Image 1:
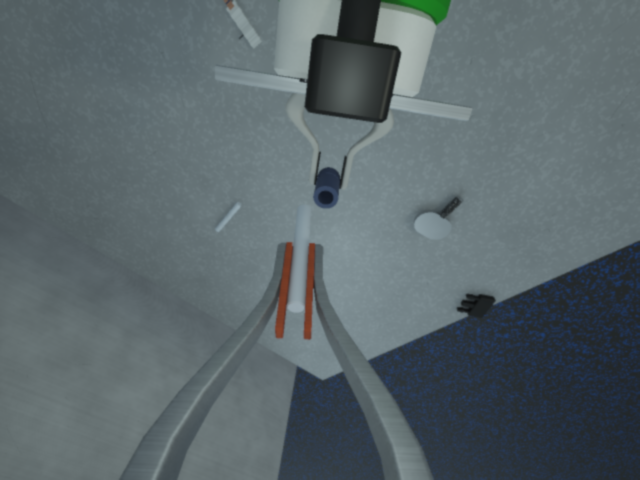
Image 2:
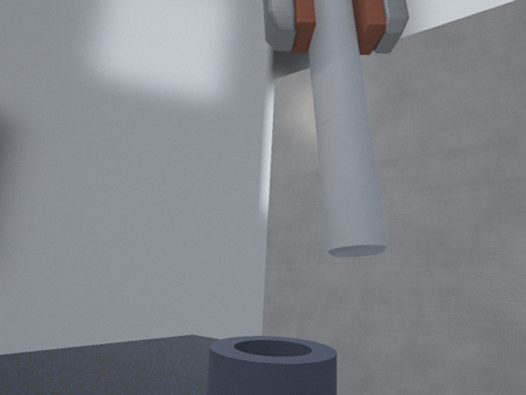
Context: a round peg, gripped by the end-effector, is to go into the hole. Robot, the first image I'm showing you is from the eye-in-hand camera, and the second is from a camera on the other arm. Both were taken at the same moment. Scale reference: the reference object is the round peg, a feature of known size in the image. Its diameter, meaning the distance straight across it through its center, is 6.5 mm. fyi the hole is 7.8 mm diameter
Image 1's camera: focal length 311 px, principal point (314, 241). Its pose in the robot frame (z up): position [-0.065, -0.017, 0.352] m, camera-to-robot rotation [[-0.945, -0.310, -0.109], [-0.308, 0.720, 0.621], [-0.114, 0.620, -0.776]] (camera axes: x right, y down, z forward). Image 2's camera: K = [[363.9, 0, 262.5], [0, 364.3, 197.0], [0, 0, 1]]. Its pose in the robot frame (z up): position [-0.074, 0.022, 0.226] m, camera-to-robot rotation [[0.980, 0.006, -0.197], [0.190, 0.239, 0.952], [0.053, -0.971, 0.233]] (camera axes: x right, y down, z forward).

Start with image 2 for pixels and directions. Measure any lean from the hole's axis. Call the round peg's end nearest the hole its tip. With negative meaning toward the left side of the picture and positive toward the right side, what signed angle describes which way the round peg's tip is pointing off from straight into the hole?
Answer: +5.8°
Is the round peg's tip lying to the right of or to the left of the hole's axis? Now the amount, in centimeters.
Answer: Right, 0.9 cm
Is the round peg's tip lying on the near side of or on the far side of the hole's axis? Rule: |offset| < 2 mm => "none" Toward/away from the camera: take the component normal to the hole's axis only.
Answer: Far side
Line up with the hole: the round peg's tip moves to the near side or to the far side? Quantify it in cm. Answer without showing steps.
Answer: Near side, 0.4 cm
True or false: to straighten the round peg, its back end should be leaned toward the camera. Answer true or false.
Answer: true
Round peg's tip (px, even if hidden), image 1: (304, 209)
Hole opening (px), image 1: (325, 197)
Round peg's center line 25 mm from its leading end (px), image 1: (301, 246)
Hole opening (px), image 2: (272, 347)
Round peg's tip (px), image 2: (357, 253)
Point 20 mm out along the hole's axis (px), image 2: (279, 153)
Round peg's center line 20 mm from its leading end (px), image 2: (338, 96)
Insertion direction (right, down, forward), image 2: [-0.04, 0.98, -0.19]
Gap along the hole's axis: 1.0 cm
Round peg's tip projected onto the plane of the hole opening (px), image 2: (358, 346)
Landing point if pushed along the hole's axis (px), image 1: (306, 199)
